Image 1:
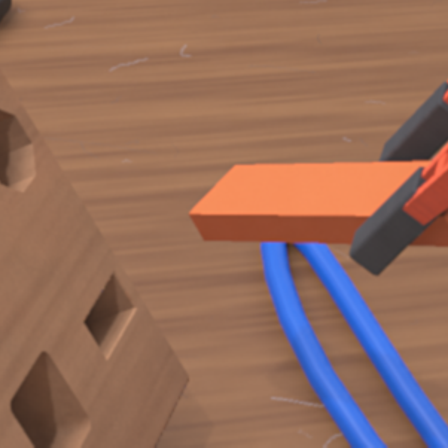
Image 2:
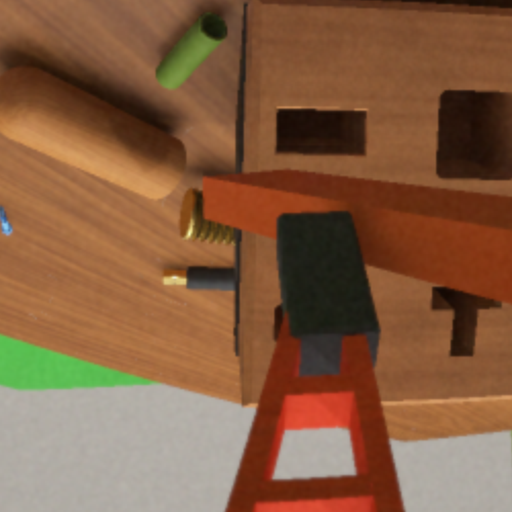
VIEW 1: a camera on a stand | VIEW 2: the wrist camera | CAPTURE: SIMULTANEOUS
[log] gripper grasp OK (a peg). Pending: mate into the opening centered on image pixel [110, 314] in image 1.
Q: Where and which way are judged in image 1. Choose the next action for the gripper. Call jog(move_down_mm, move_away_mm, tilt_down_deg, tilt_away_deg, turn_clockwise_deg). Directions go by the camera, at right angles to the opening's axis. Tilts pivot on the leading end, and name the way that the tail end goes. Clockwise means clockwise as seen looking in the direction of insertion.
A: jog(14.7, -12.0, -14, 22, 3)
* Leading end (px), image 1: (218,202)
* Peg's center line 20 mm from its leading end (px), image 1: (282,202)
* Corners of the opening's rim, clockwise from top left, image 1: (114,272), (136,307), (106,358), (84,322)
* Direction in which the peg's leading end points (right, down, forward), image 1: [-0.68, 0.08, 0.73]
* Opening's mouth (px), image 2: (321,131)
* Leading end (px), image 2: (245,193)
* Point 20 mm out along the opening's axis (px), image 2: (335,141)
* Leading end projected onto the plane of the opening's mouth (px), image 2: (241,170)
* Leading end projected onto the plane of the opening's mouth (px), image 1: (116,240)
